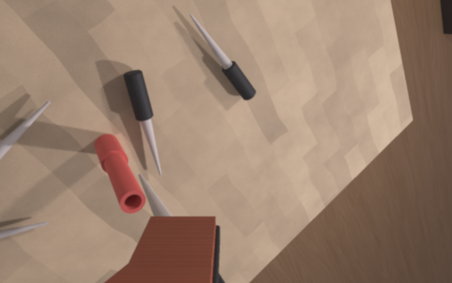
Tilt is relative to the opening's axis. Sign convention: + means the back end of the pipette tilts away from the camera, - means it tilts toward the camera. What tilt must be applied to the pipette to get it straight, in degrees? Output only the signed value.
-2.0

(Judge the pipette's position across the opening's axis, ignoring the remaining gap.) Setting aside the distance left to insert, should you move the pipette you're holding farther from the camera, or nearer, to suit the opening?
Farther

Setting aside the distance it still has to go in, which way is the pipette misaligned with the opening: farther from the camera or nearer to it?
Nearer

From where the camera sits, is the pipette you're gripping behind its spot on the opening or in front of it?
In front

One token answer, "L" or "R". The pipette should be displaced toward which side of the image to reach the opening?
L

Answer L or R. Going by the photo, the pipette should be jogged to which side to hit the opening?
L

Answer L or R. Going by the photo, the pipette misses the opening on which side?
R
